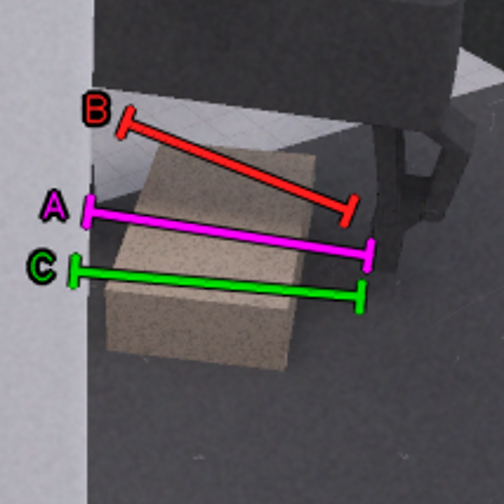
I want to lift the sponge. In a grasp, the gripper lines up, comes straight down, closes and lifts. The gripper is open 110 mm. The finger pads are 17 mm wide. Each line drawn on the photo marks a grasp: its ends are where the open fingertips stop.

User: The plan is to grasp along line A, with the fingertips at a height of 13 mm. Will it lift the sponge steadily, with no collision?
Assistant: Yes.
